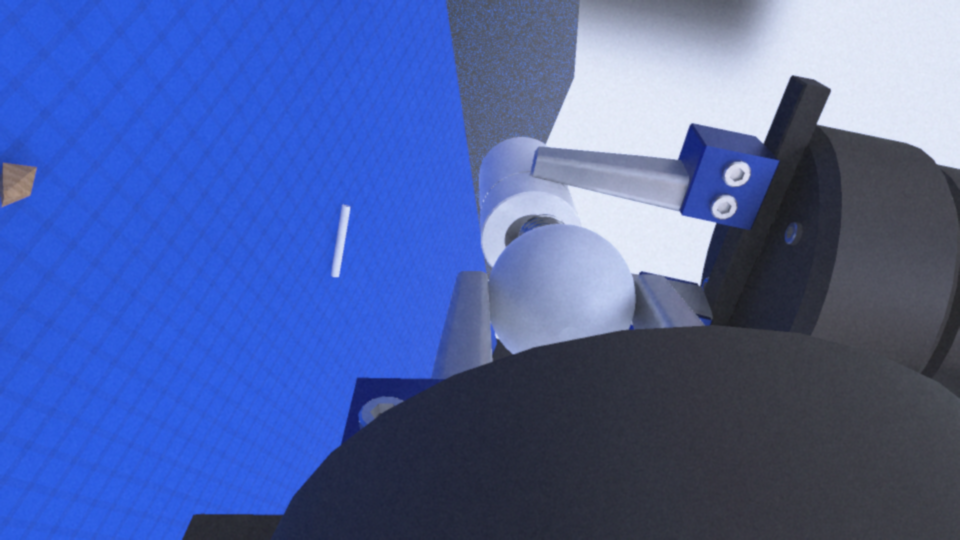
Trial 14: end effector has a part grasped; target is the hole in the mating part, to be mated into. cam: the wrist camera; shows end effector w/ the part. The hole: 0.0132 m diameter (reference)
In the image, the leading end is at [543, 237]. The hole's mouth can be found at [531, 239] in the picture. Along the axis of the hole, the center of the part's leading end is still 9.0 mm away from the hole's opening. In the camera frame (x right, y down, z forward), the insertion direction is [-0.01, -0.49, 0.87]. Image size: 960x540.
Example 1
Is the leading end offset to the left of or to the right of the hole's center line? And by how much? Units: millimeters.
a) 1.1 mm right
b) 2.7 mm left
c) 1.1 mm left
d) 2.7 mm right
d

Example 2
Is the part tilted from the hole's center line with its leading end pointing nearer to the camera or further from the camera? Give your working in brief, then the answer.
If it were straight, the part would be seen about 27° from end-on
It's seen about 24° from end-on
Its back end leans 27 - 24 = 3° nearer to the camera, so its leading end points further from the camera
=> further

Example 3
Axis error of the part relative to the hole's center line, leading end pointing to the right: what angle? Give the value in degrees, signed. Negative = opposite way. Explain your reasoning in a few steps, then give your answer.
Leading end at [543, 237]
30 mm back along its center line: [561, 303]
If it were straight, that would be at [560, 310]
The difference has a component of 2.6 px to the right
At about 5.56 px/mm, that's 2.6 / 5.56 = 0.5 mm
Its back end leans asin(0.5 / 30) = 1° that way, so its leading end points to the left
=> -1

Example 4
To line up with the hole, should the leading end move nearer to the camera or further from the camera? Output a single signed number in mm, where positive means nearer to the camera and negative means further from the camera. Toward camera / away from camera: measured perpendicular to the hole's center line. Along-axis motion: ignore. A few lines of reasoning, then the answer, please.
Leading end at [543, 237], hole at [531, 239]
Gap along the axis ≈ 9.0 mm
Pushed straight in, it lands at [539, 220]
Its miss has a component of 16.7 px nearer to the camera
Scale that way ≈ 3.78 px/mm
Offset = 16.7 / 3.78 = 4.4 mm
=> -4.4

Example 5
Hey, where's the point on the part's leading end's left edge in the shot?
[518, 243]

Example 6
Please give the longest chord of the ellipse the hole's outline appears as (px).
55 px

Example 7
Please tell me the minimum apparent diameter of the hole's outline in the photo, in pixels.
49 px

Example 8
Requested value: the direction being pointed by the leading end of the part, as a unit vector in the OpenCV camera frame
[-0.02, -0.44, 0.90]
